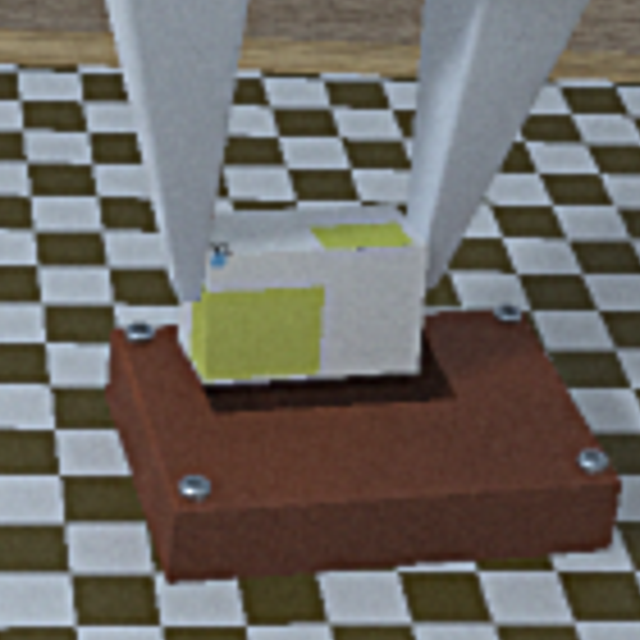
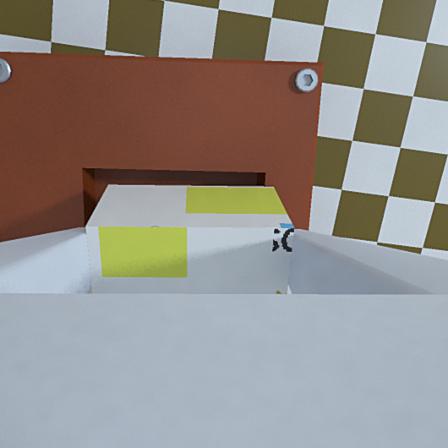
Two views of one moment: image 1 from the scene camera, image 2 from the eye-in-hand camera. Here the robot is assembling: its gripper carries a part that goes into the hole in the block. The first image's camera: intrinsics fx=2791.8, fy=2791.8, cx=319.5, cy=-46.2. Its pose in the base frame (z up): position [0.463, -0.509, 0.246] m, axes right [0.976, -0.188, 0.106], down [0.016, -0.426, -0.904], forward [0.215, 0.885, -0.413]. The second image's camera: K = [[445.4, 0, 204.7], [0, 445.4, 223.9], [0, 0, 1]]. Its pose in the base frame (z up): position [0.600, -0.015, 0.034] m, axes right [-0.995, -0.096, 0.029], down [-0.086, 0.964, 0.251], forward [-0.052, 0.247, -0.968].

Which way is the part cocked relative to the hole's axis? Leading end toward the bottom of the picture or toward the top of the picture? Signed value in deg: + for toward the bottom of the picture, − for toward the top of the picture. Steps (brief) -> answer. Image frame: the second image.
Leading end at (191, 223)
30 mm back along its center line: (190, 270)
If it were straight, that would be at (190, 253)
The difference has a component of 17.9 px toward the bottom of the picture
At about 3.74 px/mm, that's 17.9 / 3.74 = 4.8 mm
Its back end leans asin(4.8 / 30) = 9° that way, so its leading end points toward the top of the picture
Final answer: -9
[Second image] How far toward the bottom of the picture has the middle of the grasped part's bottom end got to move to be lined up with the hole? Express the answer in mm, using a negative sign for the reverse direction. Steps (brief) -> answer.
Leading end at (191, 223), hole at (173, 220)
Gap along the axis ≈ 3.4 mm
Pushed straight in, it lands at (191, 220)
Its miss has a component of 0.7 px toward the bottom of the picture
Scale that way ≈ 3.0 px/mm
Offset = 0.7 / 3.0 = 0.2 mm
Final answer: -0.2
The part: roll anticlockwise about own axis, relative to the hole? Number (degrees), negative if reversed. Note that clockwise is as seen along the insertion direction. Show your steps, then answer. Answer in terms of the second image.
Across its leading end, its midline runs from (111, 222) to (270, 224)
Matched to the hole, that would run from (111, 221) to (270, 225)
So it's rolled about 1° anticlockwise
Final answer: +1
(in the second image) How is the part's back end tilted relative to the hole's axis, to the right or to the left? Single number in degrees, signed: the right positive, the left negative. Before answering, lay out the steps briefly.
Leading end at (191, 223)
30 mm back along its center line: (190, 270)
If it were straight, that would be at (190, 253)
The difference has a component of 0.6 px to the left
At about 3.95 px/mm, that's 0.6 / 3.95 = 0.2 mm
Its back end leans asin(0.2 / 30) = 0° that way
Final answer: 0
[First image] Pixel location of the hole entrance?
(318, 366)
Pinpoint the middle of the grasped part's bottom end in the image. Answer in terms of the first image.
(297, 355)
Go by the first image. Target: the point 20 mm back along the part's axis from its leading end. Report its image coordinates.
(302, 274)
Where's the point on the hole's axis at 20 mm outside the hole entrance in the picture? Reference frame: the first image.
(328, 292)
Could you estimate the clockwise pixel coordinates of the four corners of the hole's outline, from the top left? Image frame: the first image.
(182, 334), (417, 322), (458, 399), (212, 413)
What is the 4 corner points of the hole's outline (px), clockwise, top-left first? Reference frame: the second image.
(82, 167), (265, 172), (259, 269), (85, 266)
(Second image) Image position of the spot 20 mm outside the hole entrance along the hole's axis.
(171, 237)
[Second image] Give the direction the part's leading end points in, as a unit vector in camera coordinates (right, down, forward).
[-0.02, -0.40, 0.92]
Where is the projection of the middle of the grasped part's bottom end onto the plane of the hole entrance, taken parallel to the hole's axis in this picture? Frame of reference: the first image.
(295, 367)
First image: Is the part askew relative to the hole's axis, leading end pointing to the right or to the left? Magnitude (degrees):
Right, 3 degrees
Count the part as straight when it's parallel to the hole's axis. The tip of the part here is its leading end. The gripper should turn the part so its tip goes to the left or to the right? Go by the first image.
So the tip goes to the left.
